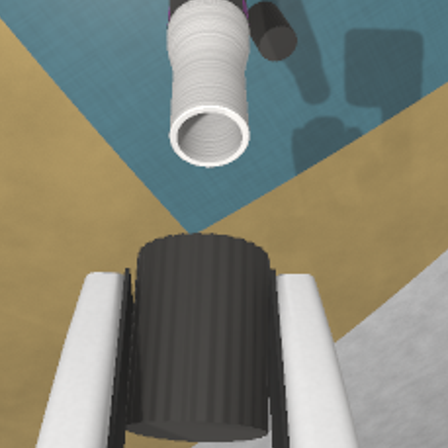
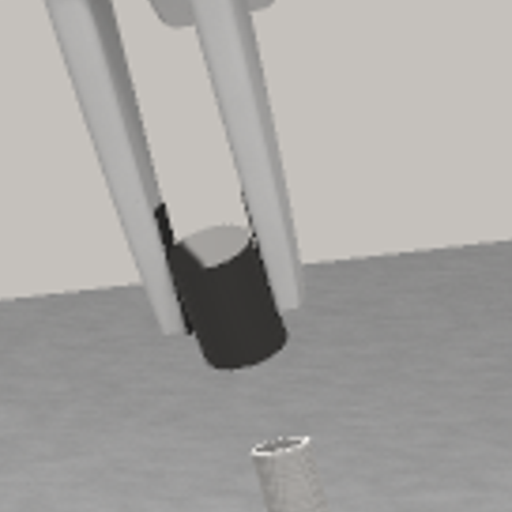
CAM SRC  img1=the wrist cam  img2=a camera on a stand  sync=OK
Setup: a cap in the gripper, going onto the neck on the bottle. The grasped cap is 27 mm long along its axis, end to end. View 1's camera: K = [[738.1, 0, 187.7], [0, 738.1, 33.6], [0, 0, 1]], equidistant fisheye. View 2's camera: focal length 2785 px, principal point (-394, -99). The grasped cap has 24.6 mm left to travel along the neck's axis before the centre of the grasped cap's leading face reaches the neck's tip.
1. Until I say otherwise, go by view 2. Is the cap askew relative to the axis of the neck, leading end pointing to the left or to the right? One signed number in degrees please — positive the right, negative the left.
5
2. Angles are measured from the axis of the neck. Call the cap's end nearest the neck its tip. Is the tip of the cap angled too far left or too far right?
Too far right
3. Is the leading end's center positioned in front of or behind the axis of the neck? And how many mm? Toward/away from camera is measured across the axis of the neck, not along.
in front, 3 mm
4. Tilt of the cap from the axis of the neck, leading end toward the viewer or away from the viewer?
away
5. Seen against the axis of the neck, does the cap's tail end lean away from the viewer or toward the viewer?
toward
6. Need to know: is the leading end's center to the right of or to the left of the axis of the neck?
left
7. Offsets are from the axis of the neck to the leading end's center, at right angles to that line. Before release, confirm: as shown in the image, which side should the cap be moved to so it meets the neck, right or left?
Right
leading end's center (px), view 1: (203, 259)
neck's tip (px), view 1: (209, 138)
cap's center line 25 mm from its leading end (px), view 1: (196, 420)
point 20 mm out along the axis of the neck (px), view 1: (210, 220)
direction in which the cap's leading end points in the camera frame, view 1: [0.05, -0.77, 0.63]
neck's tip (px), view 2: (280, 445)
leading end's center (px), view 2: (245, 346)
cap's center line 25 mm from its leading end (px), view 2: (210, 254)
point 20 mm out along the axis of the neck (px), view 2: (257, 361)
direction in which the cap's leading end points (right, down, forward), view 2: [0.38, 0.89, 0.26]
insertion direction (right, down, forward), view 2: [0.26, 0.97, -0.04]
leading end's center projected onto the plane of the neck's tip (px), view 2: (274, 449)
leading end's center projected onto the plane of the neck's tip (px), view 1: (203, 154)
